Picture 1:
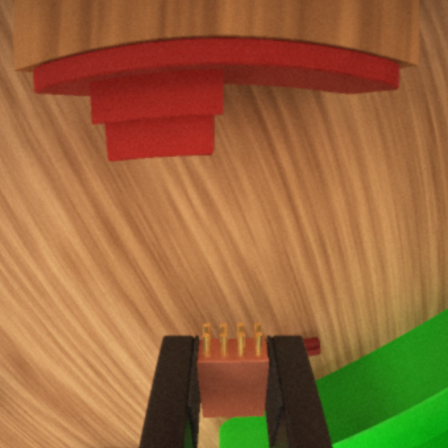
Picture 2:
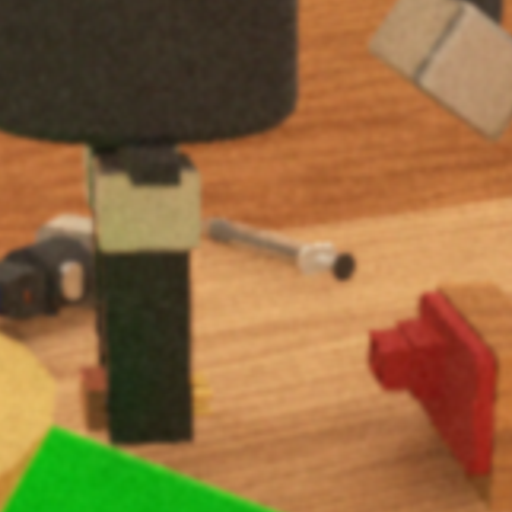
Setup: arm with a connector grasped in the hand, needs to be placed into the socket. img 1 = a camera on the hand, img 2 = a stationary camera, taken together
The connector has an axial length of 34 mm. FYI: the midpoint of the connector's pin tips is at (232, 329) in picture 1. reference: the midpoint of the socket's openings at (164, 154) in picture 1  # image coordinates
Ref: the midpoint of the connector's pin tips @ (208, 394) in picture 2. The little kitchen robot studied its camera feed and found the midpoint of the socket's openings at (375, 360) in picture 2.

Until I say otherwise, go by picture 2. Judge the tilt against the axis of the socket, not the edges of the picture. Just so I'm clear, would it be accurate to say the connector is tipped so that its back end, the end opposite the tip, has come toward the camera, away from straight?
Yes

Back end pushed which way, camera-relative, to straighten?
Away from the camera.

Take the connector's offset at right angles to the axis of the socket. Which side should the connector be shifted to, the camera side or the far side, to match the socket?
The far side, 13.9 mm.

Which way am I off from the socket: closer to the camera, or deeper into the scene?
Closer to the camera.

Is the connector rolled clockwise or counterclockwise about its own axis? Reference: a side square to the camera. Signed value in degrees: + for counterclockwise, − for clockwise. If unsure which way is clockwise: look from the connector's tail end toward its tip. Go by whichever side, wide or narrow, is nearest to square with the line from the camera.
-18

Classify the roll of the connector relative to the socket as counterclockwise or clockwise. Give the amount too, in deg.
0 degrees

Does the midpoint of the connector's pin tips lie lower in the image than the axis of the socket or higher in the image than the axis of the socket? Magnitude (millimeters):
lower, 7.4 mm

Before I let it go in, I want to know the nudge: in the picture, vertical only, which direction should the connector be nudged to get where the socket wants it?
Up

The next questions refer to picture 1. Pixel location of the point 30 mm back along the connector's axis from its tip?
(233, 397)

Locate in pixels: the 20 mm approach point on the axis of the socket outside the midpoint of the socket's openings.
(169, 237)

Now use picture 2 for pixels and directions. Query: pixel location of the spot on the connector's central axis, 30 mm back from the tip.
(98, 398)

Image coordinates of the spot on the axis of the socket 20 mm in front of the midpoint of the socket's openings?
(305, 363)

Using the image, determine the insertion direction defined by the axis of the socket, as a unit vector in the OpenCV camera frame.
[0.99, -0.06, 0.14]

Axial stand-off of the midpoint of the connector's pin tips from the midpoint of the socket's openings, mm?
49.6 mm

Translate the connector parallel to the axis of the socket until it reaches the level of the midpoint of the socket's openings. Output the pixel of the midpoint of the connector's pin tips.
(385, 386)

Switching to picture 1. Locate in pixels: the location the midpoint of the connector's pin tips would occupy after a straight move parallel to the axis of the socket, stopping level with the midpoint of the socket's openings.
(234, 151)
